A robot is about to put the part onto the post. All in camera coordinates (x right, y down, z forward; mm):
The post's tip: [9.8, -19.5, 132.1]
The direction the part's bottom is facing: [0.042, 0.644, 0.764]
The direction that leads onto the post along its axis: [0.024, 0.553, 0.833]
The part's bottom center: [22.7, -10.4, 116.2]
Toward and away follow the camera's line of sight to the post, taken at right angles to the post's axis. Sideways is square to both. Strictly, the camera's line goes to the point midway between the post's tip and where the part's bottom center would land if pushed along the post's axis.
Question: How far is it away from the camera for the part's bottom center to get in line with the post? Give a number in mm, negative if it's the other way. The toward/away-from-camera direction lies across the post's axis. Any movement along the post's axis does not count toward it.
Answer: 13.9
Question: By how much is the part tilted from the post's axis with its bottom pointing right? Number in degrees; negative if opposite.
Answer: 2
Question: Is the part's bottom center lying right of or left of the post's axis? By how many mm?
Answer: 15.7 mm right
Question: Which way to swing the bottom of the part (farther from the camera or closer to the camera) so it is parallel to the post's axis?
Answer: farther
